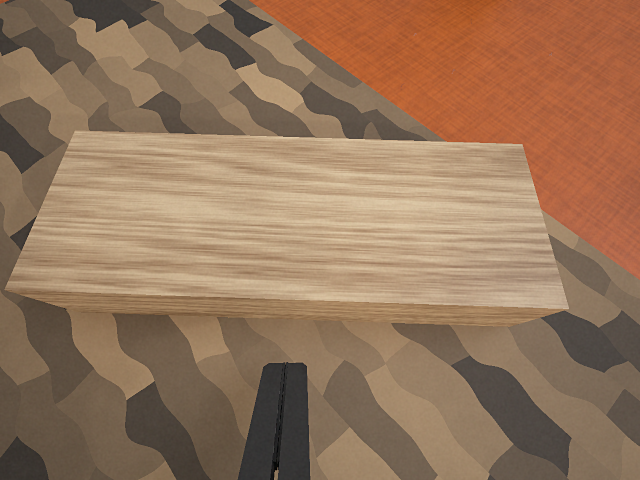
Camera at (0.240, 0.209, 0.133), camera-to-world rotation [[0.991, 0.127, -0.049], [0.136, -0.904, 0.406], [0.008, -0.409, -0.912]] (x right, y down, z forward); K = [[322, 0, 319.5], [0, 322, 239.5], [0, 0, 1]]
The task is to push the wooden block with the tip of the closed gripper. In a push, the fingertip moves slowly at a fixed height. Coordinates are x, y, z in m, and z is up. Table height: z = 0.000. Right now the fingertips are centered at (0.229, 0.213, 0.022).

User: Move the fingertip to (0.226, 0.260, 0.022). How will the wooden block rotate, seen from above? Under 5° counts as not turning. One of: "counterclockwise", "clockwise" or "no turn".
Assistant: no turn

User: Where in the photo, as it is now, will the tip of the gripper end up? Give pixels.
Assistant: (298, 234)
